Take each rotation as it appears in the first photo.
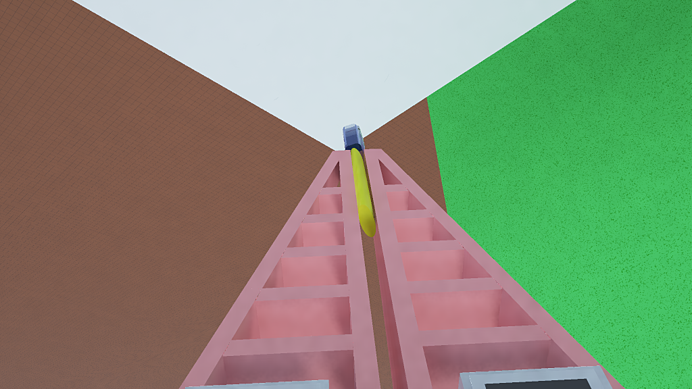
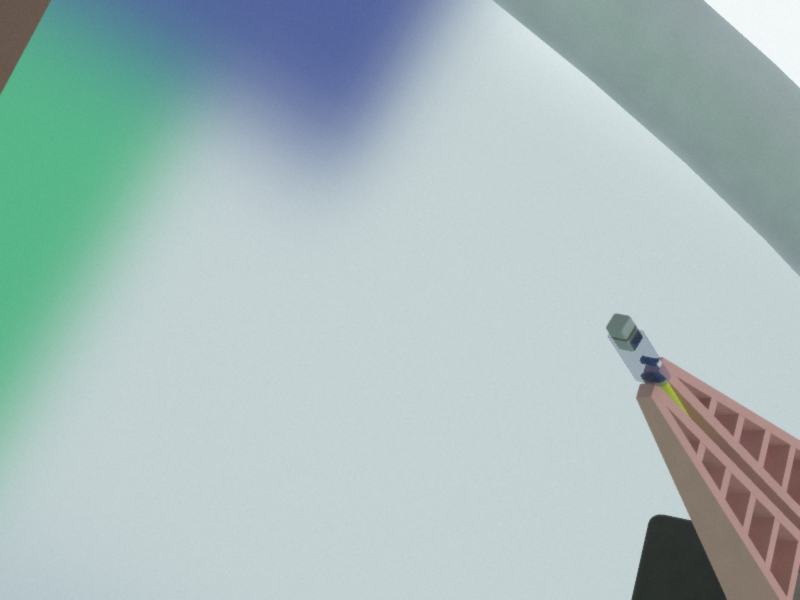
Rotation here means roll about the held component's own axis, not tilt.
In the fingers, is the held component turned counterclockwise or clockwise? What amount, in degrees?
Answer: 15° counterclockwise
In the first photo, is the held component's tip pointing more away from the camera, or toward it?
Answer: away
